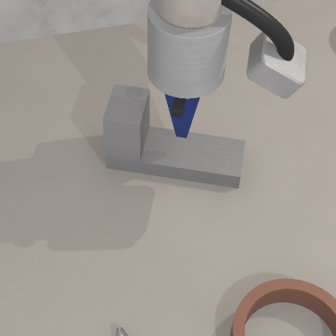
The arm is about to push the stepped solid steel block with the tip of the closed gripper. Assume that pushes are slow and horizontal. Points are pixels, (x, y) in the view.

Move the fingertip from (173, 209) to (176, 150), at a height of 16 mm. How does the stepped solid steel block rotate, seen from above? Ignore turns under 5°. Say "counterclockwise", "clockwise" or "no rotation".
counterclockwise
